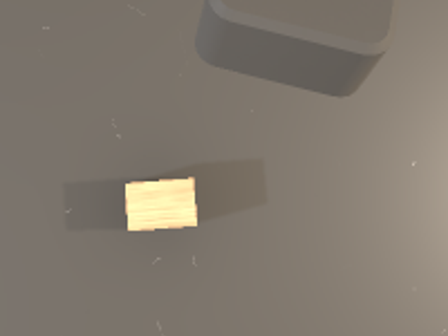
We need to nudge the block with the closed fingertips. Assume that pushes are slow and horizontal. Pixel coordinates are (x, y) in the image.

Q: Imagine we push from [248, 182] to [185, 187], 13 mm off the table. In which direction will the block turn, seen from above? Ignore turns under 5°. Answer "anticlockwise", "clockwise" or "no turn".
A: anticlockwise
